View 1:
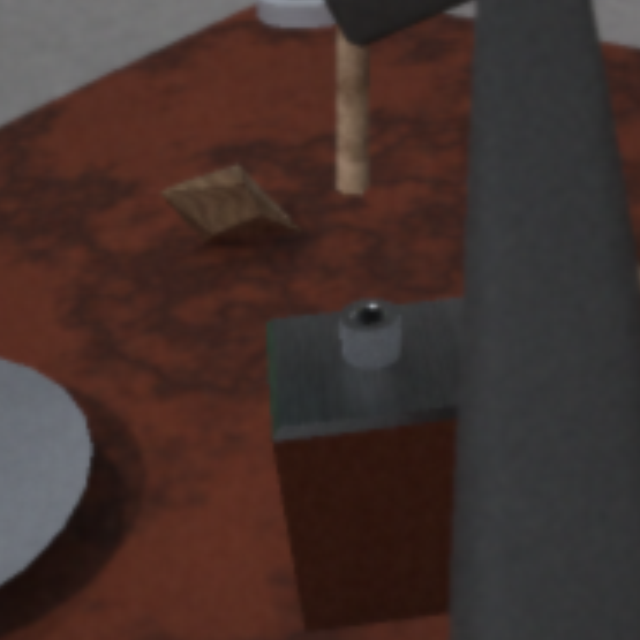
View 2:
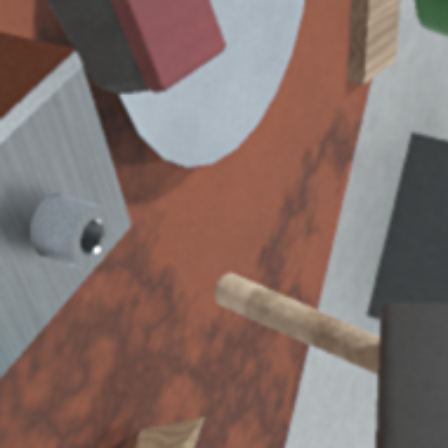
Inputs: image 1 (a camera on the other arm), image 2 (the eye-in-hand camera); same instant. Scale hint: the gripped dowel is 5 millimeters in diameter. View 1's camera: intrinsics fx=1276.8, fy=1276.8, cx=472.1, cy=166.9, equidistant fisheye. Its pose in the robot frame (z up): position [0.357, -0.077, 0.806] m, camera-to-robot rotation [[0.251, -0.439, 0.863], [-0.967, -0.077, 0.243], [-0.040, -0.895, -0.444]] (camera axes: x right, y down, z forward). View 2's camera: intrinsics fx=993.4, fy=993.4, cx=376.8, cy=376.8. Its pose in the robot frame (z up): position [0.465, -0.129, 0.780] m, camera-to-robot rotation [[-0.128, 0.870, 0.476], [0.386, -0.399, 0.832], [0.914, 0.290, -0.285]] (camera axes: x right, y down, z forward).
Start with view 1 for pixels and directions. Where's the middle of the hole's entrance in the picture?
(369, 314)
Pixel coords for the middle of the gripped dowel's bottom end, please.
(352, 192)
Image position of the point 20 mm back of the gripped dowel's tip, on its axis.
(353, 72)
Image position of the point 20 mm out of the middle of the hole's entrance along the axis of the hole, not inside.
(359, 208)
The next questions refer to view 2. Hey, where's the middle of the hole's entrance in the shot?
(92, 237)
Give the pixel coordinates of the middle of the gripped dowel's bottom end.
(220, 286)
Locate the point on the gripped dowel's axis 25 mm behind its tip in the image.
(367, 351)
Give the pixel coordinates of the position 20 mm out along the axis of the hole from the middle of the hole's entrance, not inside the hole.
(206, 272)
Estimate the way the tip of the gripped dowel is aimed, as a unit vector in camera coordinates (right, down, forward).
[-0.87, -0.39, 0.29]
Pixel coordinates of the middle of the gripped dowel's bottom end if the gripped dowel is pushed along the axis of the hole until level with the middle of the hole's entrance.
(100, 250)
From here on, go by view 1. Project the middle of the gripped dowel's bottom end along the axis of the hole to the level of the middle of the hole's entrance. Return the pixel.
(363, 305)
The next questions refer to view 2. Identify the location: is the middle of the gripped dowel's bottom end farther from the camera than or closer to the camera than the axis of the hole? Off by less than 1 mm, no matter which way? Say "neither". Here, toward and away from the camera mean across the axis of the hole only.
Farther
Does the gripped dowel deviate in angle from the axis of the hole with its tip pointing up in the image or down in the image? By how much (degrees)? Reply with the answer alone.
Up, 6°
